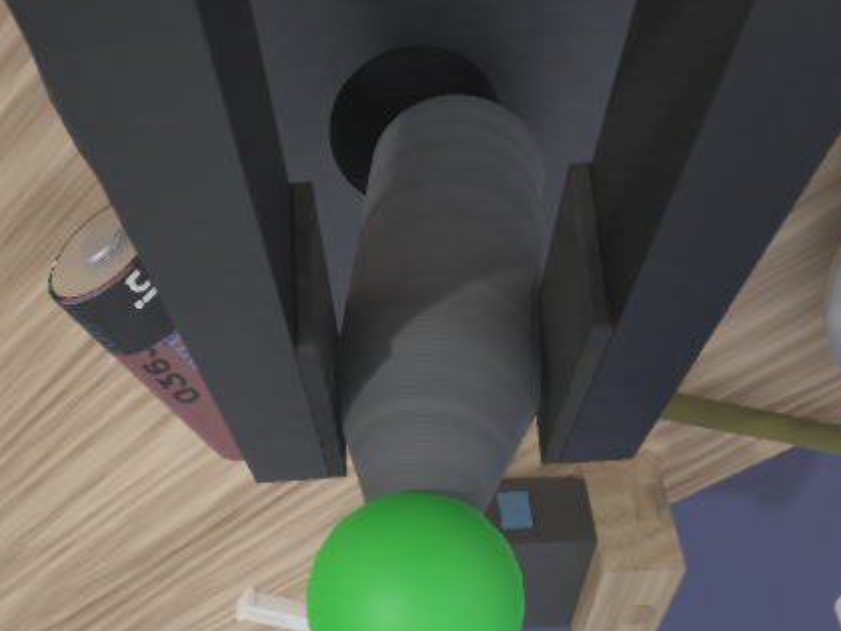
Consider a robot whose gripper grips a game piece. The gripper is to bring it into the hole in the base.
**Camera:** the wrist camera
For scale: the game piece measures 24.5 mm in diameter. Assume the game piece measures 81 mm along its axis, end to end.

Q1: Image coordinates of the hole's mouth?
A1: x=415, y=133
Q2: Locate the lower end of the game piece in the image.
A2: x=456, y=176
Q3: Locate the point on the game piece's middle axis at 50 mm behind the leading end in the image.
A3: x=430, y=445
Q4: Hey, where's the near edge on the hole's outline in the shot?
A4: x=403, y=46
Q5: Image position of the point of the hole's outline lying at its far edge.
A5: x=425, y=207
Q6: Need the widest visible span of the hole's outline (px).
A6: 174 px
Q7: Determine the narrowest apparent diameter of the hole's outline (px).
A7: 161 px
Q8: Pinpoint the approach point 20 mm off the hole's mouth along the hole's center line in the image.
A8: x=424, y=220
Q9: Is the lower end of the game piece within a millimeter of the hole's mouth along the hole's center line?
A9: No
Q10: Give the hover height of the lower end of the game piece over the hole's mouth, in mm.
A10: 6.5 mm
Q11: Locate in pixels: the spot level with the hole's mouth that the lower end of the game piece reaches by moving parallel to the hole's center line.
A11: x=453, y=149
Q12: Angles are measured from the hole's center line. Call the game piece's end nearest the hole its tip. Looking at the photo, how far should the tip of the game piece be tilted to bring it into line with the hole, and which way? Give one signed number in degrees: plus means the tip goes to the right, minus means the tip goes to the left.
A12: -8°
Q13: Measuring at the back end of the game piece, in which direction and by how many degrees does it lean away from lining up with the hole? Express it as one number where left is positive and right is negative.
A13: +8°
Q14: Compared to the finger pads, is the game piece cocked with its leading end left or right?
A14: Right
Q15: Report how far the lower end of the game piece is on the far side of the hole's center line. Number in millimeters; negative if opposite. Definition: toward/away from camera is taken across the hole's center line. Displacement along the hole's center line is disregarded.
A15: 3.5
